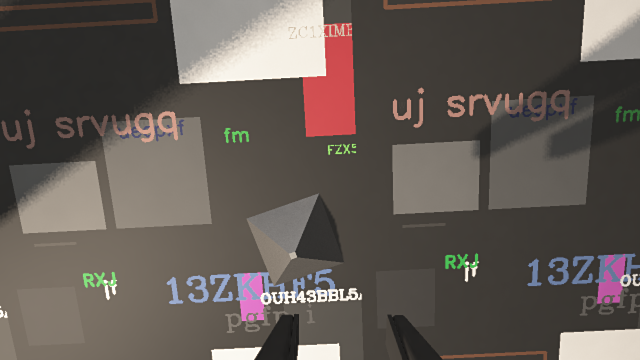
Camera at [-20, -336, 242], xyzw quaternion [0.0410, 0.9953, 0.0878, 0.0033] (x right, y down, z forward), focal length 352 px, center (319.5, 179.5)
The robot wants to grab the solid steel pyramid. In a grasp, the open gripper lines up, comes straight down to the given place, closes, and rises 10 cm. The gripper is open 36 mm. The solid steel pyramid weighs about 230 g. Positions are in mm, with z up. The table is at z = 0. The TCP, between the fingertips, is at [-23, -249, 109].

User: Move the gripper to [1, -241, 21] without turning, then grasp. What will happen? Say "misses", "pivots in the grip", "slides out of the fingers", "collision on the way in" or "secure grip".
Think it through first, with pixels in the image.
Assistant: Open fingertips: [272, 264] and [326, 265]
Their height above the table: 21 mm
Way in: clear.
The fingers overlap it by 6 mm from their tips.
They meet a corner or a slope.
That's too steep for friction to hold.
Answer: slides out of the fingers

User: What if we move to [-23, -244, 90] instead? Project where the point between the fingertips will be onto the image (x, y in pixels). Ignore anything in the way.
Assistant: [340, 315]

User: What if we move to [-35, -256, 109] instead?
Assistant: [372, 310]

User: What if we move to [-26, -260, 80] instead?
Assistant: [343, 273]

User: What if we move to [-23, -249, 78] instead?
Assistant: [338, 291]

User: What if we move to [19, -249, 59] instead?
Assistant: [261, 281]

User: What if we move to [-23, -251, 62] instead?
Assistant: [336, 274]

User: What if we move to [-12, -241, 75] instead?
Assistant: [318, 305]

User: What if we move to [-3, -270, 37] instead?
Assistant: [300, 229]
